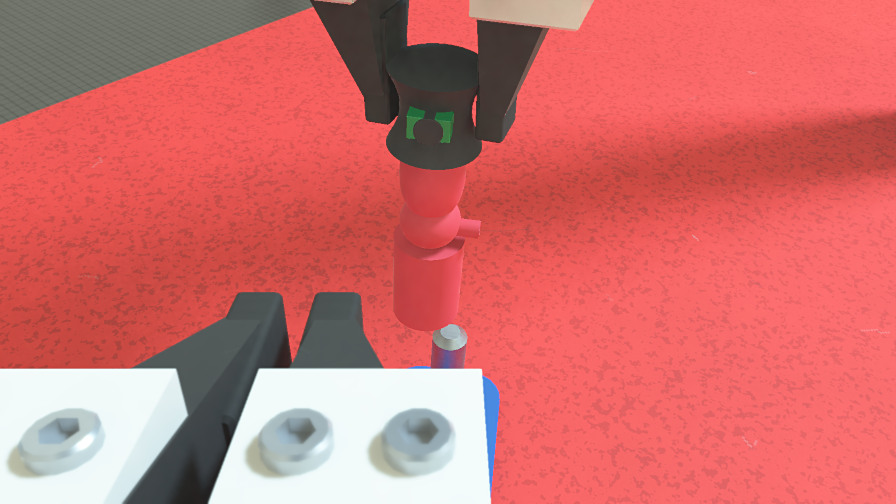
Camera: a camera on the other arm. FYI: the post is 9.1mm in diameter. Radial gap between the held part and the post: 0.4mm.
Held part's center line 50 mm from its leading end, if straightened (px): (434, 136)
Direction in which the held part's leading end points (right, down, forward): [-0.06, 0.74, 0.67]
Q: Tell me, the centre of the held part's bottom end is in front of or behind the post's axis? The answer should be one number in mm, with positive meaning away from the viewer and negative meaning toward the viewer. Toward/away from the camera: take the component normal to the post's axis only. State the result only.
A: 0
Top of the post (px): (450, 331)
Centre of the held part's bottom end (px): (425, 307)
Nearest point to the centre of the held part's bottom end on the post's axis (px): (452, 309)
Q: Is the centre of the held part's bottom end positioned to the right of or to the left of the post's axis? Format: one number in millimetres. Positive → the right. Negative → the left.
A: -7
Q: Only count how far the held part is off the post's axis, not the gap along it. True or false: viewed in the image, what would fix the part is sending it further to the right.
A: True
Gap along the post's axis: 8 mm
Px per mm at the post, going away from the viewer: 2.9
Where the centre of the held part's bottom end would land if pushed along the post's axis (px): (424, 329)
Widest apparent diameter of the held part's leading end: 65 px
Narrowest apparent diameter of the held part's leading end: 47 px
